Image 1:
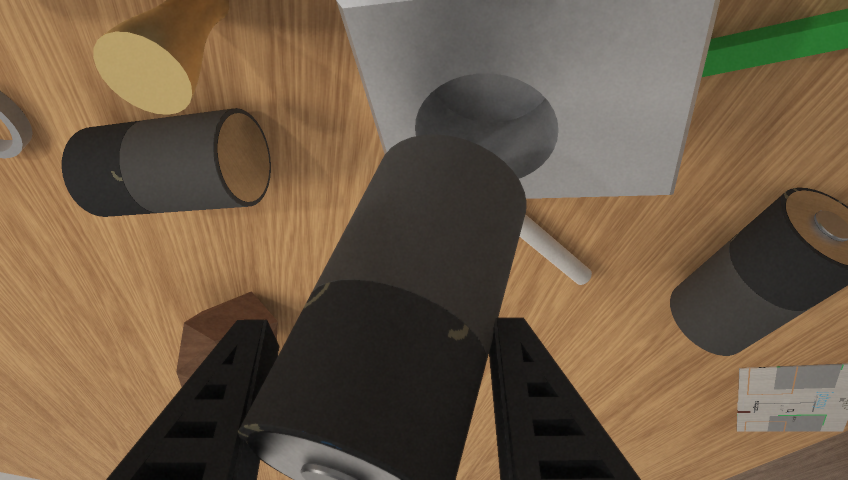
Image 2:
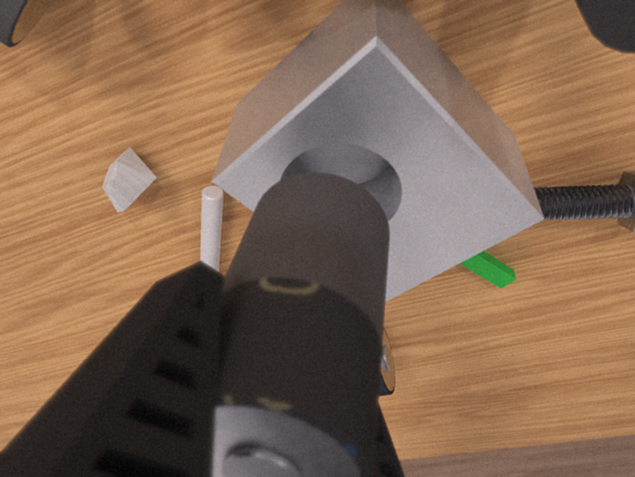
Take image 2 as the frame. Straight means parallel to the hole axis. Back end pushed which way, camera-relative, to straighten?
Away from the camera.
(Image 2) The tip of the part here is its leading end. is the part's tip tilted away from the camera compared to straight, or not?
yes
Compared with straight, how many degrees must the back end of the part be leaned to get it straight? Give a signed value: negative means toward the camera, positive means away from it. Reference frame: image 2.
+8°
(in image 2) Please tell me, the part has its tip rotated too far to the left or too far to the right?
Too far to the right.
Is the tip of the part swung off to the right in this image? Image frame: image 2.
Yes.
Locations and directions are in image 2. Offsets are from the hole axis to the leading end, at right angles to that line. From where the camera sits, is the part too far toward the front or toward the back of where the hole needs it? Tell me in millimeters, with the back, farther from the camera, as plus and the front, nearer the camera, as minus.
-4.5 mm
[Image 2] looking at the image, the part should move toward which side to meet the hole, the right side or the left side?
the right side
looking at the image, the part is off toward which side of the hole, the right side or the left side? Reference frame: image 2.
the left side
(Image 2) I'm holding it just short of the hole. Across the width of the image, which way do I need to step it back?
To the right.
